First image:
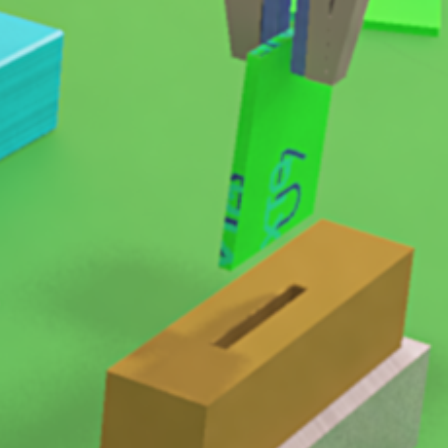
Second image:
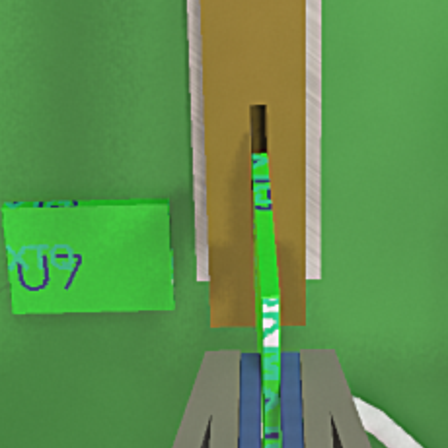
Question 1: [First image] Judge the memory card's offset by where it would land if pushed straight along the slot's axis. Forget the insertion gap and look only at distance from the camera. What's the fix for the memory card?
Move it away from the camera.

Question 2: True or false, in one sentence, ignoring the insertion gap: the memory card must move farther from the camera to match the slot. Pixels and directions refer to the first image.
True, it must move farther from the camera.

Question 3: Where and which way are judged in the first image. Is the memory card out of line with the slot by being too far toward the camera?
Yes

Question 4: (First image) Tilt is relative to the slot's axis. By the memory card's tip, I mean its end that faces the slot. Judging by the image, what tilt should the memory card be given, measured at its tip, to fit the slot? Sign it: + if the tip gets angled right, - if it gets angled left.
2°

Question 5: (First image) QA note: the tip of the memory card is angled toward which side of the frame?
Left

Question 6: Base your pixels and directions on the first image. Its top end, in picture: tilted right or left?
right
